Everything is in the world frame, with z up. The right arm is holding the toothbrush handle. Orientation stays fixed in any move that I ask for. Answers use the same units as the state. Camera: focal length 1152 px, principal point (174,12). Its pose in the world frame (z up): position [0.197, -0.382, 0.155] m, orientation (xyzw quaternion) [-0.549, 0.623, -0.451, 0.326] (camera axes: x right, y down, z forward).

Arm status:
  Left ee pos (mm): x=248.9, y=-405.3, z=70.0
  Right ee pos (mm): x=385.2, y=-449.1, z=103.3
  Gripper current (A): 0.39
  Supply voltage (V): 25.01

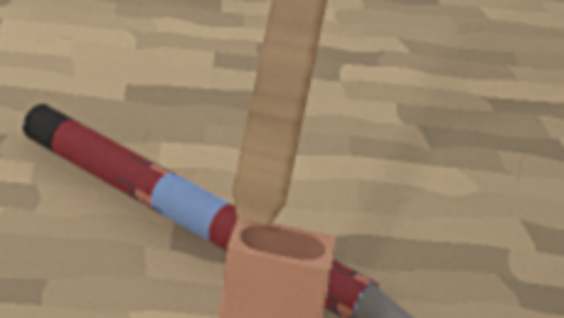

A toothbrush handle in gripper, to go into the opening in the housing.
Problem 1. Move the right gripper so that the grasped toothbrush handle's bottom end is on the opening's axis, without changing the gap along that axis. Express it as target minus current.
x=-2.2, y=-4.7, z=0.0

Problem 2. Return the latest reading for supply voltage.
25.01 V
